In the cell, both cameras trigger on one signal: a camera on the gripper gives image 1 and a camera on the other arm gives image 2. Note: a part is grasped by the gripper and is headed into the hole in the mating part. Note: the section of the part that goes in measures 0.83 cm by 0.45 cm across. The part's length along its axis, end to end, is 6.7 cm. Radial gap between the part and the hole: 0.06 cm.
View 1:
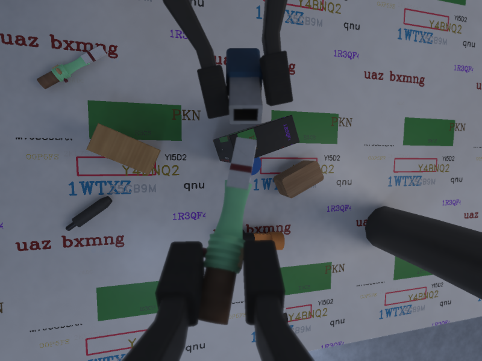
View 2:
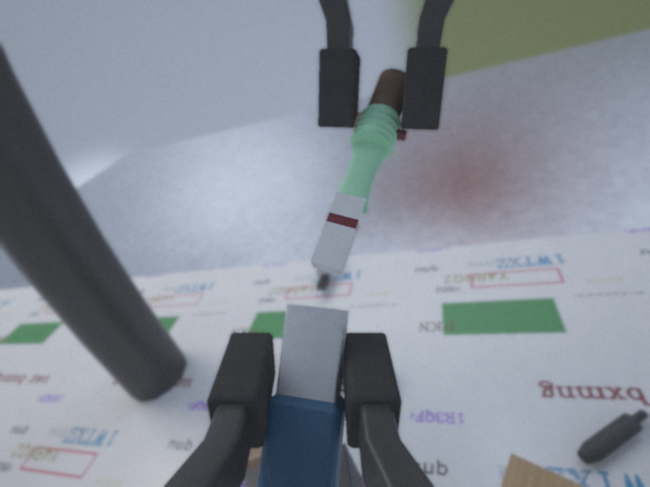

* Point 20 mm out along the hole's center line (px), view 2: (328, 226)
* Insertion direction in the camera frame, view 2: [-0.11, 0.98, -0.16]
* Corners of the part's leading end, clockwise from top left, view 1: (237, 137), (256, 139), (255, 145), (237, 142)
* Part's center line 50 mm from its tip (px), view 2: (380, 122)
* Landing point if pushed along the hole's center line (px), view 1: (245, 125)
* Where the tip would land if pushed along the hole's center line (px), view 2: (321, 307)
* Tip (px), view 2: (326, 269)
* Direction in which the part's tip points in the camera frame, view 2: [-0.33, 0.88, -0.35]
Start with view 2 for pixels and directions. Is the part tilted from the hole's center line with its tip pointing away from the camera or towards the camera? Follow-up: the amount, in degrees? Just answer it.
Towards, 12°
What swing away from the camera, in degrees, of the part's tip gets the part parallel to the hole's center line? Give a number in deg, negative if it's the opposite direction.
12
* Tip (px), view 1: (246, 141)
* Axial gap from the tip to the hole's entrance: 9.8 mm
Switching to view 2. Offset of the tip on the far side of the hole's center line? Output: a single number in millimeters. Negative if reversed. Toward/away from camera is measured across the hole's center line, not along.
5.5
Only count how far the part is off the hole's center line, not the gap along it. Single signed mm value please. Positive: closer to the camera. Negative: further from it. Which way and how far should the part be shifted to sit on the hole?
5.5
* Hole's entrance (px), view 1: (245, 114)
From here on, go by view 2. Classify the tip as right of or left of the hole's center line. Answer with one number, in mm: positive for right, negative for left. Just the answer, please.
0.7
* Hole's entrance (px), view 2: (319, 307)
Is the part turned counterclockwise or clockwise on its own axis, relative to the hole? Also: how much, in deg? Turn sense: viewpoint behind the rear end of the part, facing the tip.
0°
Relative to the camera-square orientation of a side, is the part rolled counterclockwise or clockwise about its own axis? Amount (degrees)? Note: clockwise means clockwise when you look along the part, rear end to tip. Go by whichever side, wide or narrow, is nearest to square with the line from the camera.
Clockwise, 12°
